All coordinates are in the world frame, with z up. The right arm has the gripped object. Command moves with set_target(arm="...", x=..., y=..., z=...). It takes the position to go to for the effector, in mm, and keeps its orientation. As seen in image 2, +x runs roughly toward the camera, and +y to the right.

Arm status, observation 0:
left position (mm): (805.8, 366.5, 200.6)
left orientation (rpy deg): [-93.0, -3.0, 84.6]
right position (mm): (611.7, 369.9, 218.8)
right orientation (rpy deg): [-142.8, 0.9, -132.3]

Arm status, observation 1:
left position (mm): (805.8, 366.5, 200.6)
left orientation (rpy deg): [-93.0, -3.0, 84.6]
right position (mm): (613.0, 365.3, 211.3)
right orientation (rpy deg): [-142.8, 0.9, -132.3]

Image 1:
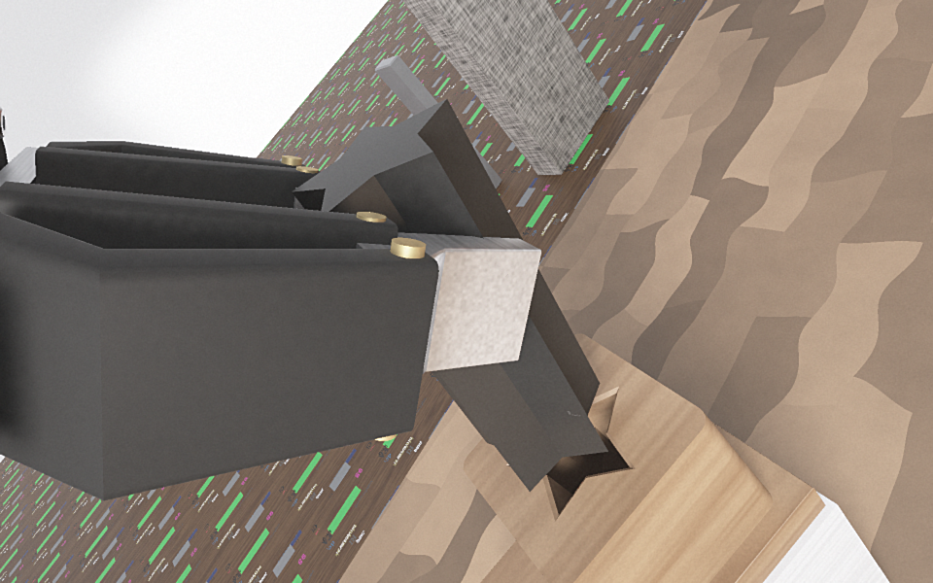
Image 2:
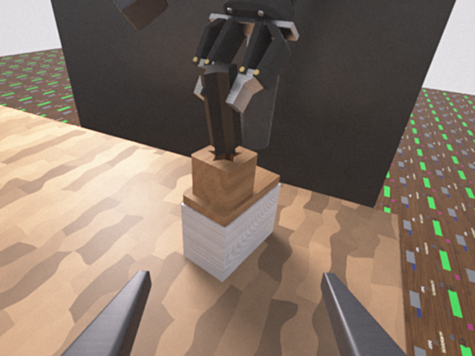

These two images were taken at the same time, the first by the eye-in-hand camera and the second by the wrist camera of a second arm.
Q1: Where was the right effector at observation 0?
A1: (611.7, 369.9, 218.8)

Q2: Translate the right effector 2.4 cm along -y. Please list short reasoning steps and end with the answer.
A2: Now at (613.0, 365.3, 211.3)
Move by (0.0, -24.0, 0.0)
x: 613.0 + 0.0 = 613.0
y: 365.3 - 24.0 = 341.3
z: 211.3 + 0.0 = 211.3
Answer: set_target(arm="right", x=613.0, y=341.3, z=211.3)

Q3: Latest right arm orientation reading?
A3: [-142.8, 0.9, -132.3]
